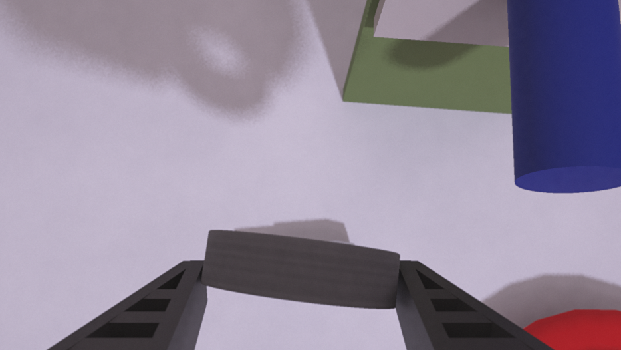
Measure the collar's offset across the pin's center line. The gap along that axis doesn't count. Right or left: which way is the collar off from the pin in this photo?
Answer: It's off to the left.
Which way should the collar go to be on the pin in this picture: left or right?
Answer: right
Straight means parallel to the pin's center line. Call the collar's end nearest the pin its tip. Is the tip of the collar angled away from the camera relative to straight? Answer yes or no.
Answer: no
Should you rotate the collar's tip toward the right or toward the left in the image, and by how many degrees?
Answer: Toward the left, 4°
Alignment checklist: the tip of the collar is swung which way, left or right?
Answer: right
